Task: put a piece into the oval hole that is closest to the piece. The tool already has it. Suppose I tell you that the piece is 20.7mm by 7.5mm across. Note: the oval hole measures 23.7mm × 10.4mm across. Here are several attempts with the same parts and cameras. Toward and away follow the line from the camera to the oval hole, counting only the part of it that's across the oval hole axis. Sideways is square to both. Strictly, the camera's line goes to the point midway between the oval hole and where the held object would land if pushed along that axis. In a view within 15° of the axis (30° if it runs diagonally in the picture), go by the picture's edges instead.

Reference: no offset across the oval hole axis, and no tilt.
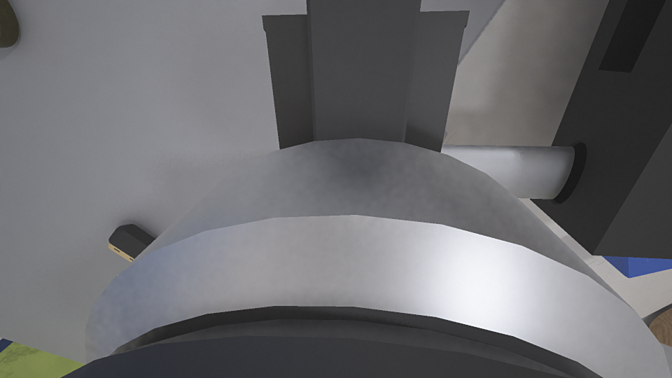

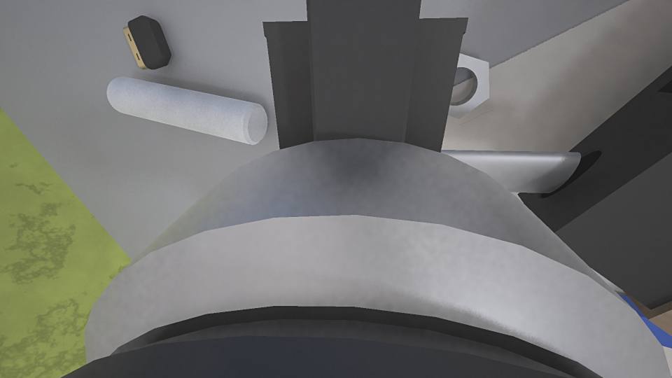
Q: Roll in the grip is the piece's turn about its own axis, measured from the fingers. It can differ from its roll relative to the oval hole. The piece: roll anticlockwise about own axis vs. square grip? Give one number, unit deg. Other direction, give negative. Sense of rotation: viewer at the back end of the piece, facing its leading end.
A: -23
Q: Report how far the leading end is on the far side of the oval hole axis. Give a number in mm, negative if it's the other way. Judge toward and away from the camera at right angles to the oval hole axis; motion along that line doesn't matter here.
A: -5
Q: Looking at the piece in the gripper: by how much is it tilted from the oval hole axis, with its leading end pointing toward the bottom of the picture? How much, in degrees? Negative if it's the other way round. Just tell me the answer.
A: -31
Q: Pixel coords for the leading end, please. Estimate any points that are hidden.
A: (560, 174)

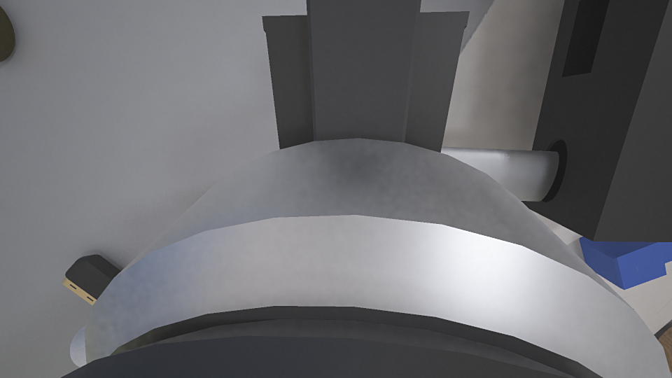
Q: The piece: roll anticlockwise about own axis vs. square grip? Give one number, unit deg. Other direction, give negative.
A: 5
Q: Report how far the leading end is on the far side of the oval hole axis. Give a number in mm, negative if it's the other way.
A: 2
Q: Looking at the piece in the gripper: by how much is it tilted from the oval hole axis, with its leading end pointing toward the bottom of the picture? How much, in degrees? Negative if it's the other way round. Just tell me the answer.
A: 2
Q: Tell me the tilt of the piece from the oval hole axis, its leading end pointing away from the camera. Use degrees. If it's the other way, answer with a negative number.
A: 1
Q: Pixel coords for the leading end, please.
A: (546, 177)

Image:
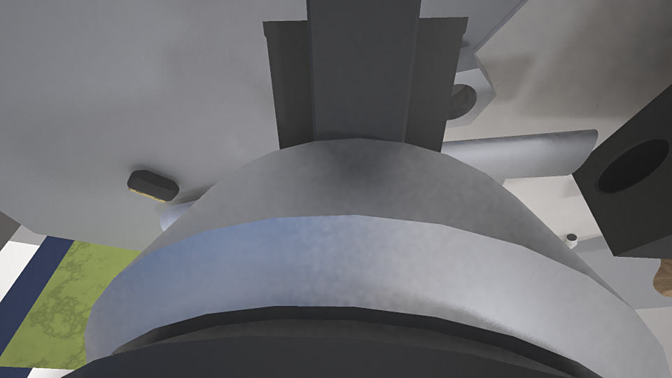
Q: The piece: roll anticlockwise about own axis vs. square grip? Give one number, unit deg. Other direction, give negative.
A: -26
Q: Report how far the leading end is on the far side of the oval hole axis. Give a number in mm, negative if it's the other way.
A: 3
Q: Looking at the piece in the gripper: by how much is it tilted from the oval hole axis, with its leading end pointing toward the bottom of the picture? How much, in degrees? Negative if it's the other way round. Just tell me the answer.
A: -6
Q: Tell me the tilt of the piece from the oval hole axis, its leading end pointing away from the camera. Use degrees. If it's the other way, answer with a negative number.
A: -7
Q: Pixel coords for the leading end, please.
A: (578, 154)

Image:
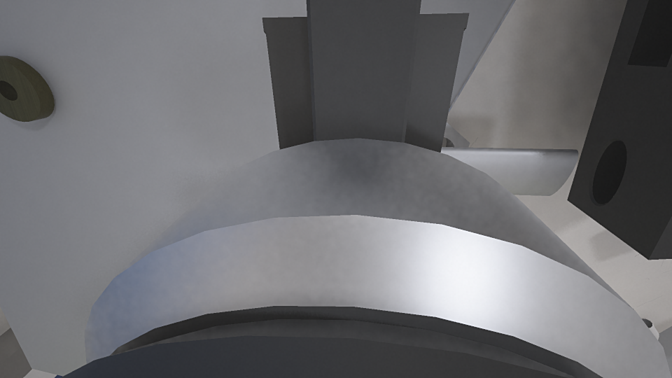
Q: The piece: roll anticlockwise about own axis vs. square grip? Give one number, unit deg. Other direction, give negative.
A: -13
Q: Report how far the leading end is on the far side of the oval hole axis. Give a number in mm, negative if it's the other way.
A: 3
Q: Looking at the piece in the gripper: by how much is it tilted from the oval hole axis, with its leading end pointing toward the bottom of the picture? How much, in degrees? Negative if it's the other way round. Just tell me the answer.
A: 7
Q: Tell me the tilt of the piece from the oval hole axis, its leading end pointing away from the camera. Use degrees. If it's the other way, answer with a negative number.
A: 4
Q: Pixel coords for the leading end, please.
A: (560, 174)

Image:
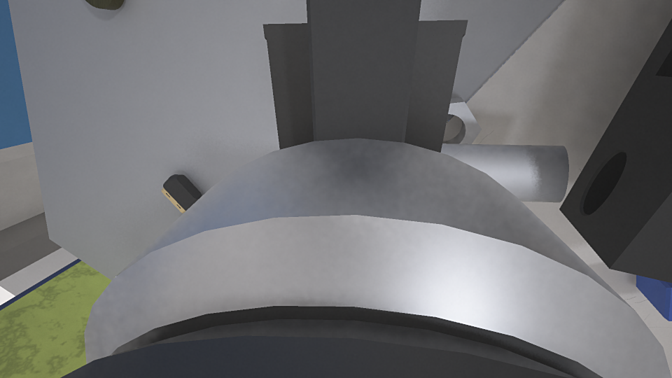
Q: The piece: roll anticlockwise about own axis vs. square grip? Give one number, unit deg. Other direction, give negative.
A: 27
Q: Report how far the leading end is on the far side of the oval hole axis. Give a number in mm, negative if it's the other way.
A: 3
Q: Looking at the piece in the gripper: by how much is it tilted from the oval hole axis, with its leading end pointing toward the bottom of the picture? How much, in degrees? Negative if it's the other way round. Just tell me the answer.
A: -8
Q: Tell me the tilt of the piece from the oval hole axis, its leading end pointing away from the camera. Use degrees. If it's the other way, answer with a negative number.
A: 10
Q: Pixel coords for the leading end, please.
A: (560, 174)

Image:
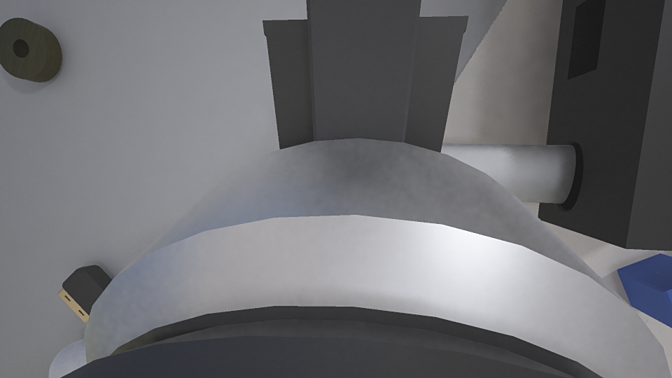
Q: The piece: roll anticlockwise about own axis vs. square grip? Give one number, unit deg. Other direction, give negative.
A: 17
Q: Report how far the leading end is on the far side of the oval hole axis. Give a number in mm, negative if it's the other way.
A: 1
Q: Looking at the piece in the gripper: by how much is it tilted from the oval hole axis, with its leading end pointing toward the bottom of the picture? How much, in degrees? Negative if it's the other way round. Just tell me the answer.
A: 0
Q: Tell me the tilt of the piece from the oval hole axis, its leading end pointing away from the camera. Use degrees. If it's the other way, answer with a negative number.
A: -2
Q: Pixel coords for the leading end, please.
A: (565, 174)

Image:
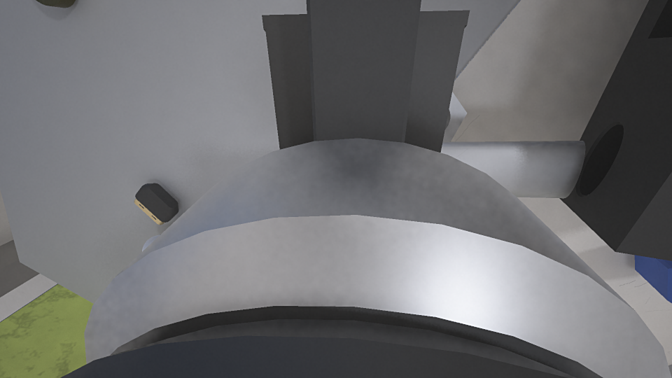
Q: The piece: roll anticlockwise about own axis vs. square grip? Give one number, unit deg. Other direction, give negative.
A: 3
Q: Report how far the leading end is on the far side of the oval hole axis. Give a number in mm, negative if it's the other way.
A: 5
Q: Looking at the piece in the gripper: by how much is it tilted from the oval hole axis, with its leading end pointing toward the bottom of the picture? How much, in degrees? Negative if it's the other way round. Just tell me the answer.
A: -7
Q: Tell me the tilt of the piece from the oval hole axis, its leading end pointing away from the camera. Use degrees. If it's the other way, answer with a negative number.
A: 3
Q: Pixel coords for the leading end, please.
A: (572, 170)
